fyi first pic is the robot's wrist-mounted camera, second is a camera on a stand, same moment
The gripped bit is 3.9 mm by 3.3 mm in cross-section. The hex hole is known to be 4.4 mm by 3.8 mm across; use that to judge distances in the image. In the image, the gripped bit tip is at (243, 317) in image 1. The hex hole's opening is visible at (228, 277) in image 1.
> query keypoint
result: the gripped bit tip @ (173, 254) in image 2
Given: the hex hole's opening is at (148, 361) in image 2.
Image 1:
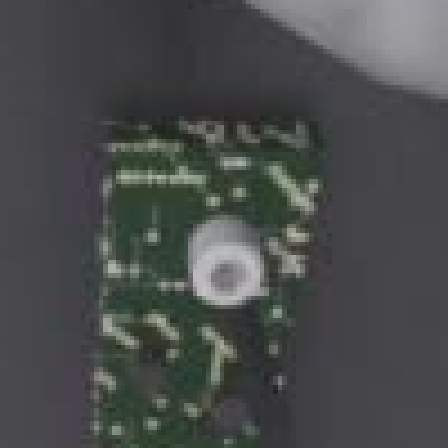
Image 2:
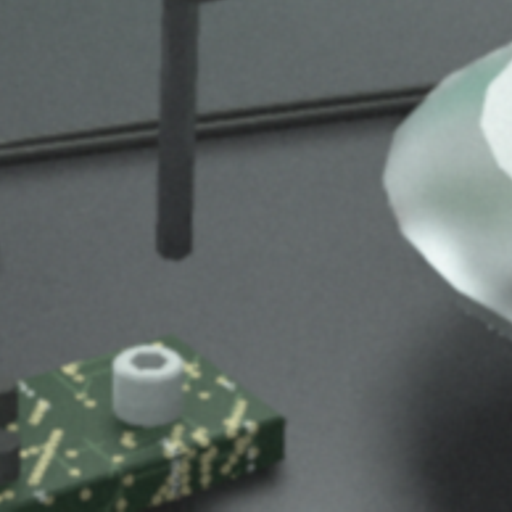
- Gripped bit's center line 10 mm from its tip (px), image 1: (260, 381)
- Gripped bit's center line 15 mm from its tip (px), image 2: (177, 125)
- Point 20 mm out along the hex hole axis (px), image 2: (149, 190)
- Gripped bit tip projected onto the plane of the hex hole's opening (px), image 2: (173, 352)
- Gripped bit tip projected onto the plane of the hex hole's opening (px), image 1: (230, 250)
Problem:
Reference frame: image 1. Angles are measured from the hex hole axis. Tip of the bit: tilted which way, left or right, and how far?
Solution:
2.1° to the left
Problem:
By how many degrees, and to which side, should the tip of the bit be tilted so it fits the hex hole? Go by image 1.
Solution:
2.1° to the right
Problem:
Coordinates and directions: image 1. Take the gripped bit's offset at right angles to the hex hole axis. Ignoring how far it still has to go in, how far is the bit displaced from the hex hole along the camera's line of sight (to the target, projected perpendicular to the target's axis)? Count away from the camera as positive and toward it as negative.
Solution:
-3.1 mm
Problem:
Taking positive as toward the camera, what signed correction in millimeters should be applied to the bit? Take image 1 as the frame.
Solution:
-3.1 mm
